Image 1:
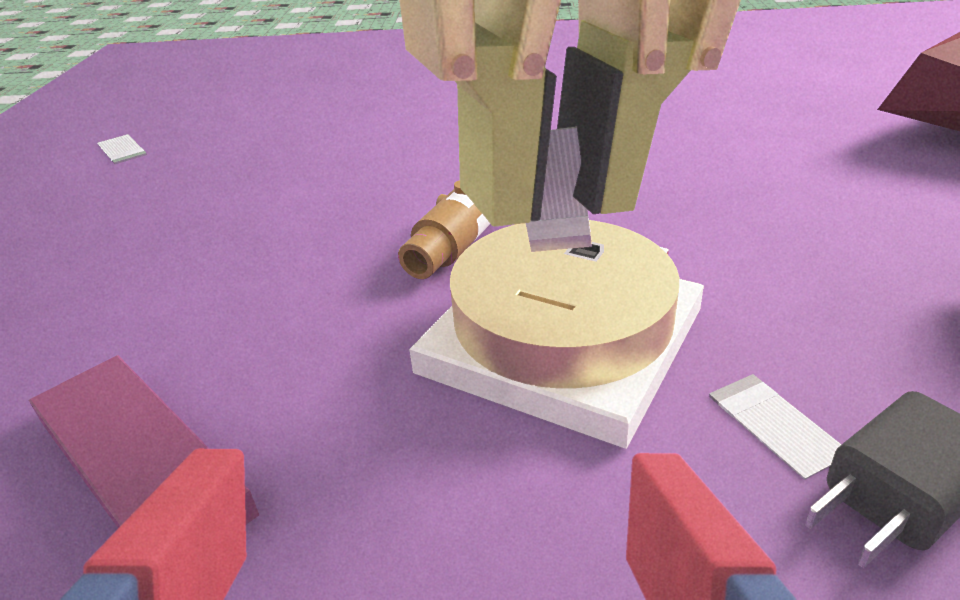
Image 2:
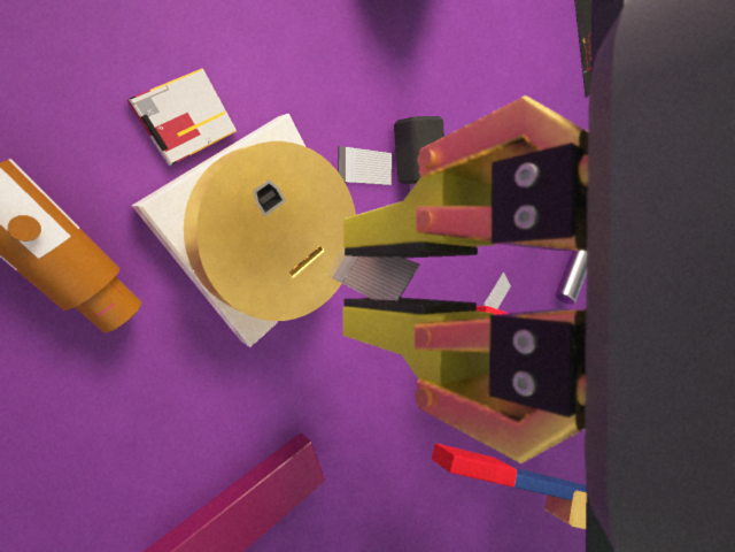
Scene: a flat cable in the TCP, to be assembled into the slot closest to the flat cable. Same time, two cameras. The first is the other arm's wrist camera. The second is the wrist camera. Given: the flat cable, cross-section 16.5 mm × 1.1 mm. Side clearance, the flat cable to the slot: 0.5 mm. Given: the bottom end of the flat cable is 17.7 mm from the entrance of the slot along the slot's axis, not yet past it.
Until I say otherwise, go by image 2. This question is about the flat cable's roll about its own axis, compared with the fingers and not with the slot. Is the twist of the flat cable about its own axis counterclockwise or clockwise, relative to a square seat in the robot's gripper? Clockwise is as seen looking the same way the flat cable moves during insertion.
Clockwise
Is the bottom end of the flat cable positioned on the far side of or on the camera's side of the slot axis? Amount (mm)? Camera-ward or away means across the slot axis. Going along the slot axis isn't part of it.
Far side, 1.8 mm
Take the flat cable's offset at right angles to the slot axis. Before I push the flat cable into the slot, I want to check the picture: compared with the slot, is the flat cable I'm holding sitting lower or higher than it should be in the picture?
higher
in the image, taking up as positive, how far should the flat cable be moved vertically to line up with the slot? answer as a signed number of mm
-4.0 mm
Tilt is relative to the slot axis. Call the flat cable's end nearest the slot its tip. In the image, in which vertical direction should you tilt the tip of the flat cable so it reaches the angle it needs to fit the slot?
Down
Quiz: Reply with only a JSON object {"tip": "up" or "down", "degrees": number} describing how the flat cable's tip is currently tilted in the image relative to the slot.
{"tip": "up", "degrees": 9}
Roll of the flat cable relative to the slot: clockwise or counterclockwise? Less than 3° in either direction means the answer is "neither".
Counterclockwise
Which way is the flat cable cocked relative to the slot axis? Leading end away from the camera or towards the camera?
Towards
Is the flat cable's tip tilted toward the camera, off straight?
Yes.
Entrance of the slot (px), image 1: (545, 299)
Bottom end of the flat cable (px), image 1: (561, 248)
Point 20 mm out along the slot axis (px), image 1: (545, 240)
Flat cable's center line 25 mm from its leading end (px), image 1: (548, 168)
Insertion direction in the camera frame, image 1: [0.06, 0.81, 0.58]
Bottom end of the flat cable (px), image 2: (338, 256)
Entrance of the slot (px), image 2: (307, 261)
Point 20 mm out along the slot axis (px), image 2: (336, 267)
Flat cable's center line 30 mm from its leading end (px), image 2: (394, 281)
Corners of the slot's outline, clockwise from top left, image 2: (289, 272), (321, 245), (323, 250), (292, 276)
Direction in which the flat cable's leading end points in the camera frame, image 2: [-0.63, -0.30, 0.72]
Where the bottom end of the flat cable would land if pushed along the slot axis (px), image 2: (312, 252)
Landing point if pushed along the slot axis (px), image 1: (561, 300)
